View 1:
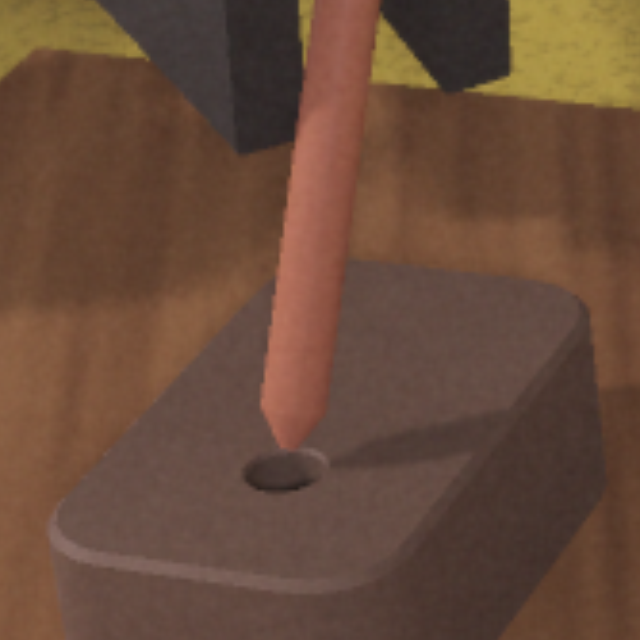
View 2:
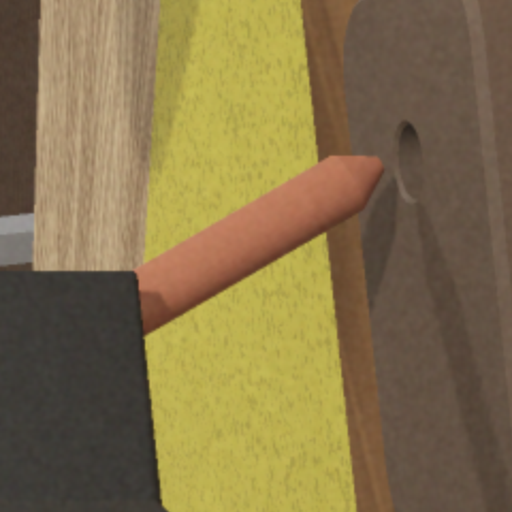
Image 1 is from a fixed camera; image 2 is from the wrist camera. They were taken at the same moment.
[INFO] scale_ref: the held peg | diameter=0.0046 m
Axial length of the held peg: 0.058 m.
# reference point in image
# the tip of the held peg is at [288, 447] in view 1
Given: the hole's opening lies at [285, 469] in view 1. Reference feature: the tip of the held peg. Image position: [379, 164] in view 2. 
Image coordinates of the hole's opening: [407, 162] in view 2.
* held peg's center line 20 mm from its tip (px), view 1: [325, 166]
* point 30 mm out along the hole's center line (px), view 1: [233, 88]
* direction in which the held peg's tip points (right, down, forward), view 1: [-0.14, 0.99, 0.07]
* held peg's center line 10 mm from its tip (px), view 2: [261, 232]
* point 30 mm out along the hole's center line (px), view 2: [1, 208]
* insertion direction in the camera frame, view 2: [0.99, -0.12, 0.11]
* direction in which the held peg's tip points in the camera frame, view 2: [0.87, -0.50, 0.02]
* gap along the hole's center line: 1.9 mm
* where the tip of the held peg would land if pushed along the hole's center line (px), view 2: [405, 161]
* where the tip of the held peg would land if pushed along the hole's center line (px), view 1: [291, 471]
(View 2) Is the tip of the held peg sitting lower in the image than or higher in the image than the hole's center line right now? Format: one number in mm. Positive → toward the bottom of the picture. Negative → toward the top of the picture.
-0.1
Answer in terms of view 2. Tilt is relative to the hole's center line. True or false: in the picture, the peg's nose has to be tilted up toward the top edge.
False
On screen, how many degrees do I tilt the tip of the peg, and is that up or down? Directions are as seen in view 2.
23°, down
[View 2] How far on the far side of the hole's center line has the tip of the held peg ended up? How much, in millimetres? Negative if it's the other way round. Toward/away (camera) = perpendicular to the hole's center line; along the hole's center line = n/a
0.5
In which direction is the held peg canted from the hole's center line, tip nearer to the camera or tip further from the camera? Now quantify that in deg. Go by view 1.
18 degrees nearer
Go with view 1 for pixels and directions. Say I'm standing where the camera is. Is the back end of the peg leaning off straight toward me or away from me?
Away
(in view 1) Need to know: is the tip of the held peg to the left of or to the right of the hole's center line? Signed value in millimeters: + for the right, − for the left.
0.4
